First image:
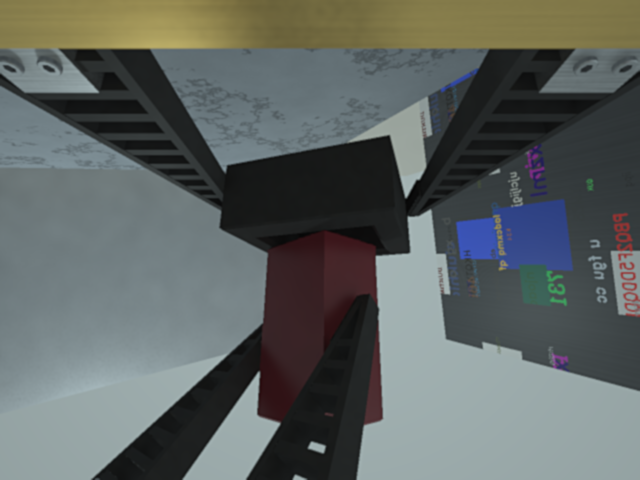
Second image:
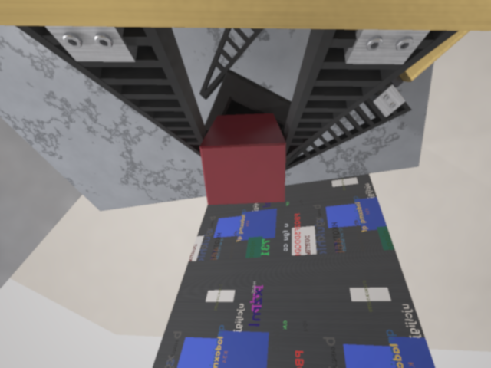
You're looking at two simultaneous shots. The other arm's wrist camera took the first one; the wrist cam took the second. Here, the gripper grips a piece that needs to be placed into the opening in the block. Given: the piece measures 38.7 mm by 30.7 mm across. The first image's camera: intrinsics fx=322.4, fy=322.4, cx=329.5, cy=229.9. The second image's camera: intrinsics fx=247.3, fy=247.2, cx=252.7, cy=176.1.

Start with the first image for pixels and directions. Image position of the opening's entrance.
[328, 245]

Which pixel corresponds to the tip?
[320, 246]

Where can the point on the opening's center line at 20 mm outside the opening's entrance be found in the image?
[327, 290]

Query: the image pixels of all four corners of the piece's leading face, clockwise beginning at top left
[270, 248], [324, 229], [372, 244], [317, 258]

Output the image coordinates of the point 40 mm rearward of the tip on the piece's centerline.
[319, 339]

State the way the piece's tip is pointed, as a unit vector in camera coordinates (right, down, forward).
[0.00, -0.95, 0.32]

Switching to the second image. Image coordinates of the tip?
[246, 135]

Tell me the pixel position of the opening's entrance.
[249, 138]

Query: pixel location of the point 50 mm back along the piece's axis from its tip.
[245, 161]

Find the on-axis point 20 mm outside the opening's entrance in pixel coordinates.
[249, 147]

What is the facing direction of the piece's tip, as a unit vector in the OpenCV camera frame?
[-0.01, -0.43, 0.90]

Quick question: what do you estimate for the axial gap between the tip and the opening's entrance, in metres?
0.000 m

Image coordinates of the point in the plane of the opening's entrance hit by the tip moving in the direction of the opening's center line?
[246, 135]

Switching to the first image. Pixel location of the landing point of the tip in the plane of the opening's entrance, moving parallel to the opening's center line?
[320, 246]

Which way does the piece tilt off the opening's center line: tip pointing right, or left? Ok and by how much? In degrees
0.0 degrees

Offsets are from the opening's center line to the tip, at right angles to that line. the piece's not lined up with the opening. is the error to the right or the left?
to the left

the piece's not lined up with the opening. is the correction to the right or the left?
to the right

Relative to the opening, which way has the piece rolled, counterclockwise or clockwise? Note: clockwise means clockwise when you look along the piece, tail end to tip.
Counterclockwise

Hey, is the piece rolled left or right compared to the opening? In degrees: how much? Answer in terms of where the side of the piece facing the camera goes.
Left, 28.2 degrees

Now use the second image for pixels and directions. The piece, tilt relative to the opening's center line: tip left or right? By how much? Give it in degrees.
0.0 degrees

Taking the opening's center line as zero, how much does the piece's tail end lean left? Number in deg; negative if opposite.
0.0
